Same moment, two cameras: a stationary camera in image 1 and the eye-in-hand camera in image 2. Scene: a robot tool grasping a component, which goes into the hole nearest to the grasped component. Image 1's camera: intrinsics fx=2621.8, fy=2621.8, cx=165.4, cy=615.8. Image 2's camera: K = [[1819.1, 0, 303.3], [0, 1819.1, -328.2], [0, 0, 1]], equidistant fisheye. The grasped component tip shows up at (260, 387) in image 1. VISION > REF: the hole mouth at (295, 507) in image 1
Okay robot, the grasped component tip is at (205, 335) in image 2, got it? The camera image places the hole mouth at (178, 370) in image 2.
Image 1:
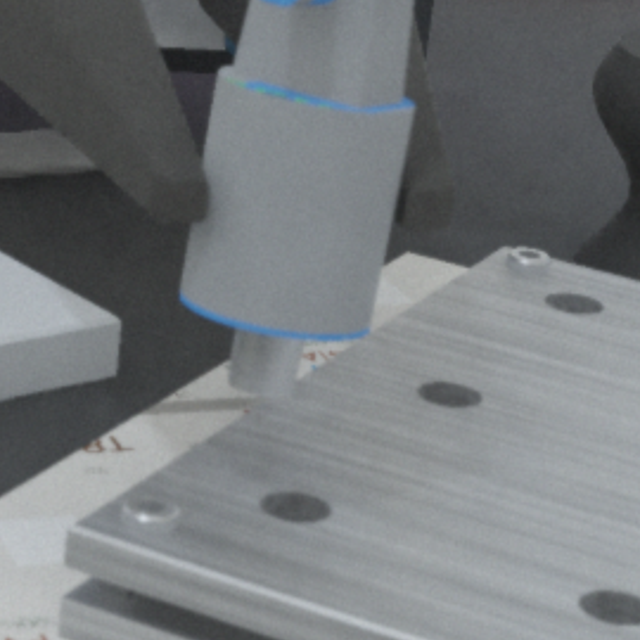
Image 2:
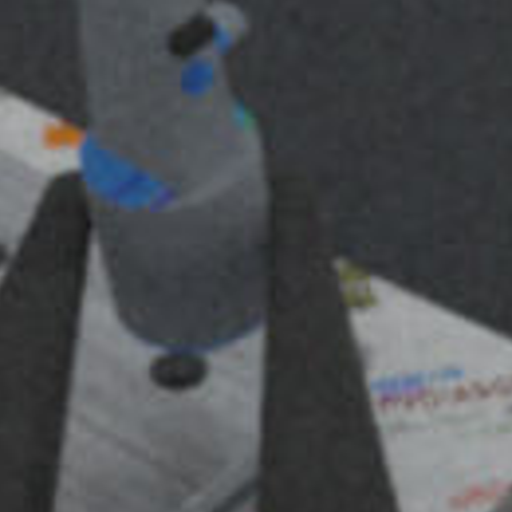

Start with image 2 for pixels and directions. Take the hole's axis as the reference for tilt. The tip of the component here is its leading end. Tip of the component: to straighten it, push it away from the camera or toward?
Toward
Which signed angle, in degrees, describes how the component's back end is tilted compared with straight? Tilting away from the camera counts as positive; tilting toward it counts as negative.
-5.0°
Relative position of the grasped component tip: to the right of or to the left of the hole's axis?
right
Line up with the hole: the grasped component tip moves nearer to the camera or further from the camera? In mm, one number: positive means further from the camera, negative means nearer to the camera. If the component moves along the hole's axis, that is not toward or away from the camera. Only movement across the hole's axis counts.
5.0
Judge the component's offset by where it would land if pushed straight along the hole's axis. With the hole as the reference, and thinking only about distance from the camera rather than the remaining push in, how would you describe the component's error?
Closer to the camera than the target
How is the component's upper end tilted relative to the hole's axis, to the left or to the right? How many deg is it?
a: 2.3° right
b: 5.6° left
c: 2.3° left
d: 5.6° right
b
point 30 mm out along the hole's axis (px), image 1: (334, 198)
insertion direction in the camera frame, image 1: [-0.09, 0.88, 0.46]
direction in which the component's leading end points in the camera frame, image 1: [-0.17, 0.92, 0.35]
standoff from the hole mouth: 10.0 mm
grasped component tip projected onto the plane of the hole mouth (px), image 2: (208, 399)
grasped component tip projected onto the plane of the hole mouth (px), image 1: (249, 484)
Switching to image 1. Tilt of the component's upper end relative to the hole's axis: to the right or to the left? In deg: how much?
3.8° right
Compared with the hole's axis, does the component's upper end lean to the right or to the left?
right
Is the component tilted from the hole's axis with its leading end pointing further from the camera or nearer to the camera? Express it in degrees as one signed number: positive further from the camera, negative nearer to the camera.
-6.6
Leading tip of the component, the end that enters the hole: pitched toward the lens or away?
Toward the lens
